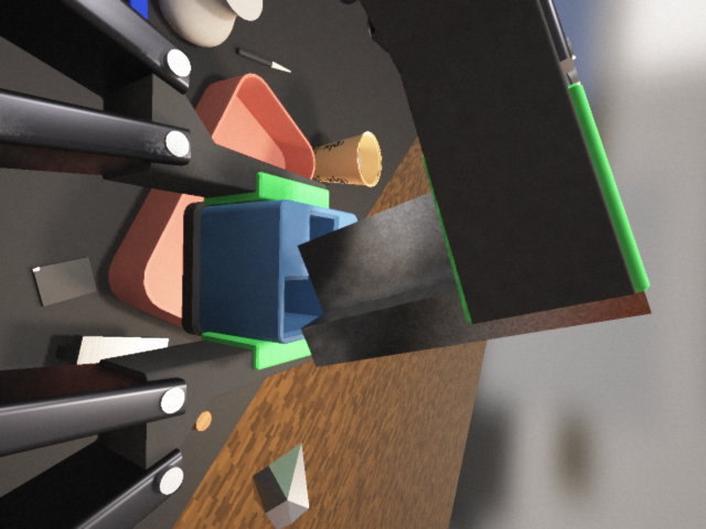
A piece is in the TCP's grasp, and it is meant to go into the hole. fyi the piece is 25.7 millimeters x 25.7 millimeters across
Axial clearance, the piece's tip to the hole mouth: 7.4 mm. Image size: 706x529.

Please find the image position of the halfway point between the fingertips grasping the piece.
(563, 296)
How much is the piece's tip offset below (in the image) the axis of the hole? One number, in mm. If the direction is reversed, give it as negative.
5.3
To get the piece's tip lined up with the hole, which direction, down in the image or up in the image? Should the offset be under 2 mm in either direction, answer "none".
Up
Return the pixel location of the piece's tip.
(326, 292)
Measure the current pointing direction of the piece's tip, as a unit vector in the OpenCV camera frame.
[-0.80, 0.26, 0.54]
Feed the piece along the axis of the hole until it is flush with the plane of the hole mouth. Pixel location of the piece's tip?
(302, 290)
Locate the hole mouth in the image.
(324, 271)
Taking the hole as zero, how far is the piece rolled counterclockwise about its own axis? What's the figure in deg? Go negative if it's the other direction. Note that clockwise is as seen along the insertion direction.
15.4
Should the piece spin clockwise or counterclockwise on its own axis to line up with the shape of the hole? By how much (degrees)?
15.4 deg clockwise
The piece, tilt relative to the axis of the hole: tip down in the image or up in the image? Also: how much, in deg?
16.1 deg down
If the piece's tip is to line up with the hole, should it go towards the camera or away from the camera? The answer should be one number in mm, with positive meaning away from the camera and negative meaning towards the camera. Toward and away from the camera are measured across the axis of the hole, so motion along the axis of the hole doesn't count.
8.6
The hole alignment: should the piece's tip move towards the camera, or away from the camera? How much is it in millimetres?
8.6 mm away
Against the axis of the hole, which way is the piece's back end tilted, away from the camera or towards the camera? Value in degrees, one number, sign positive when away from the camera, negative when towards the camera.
-3.6
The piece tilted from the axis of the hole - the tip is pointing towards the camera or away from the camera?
Away
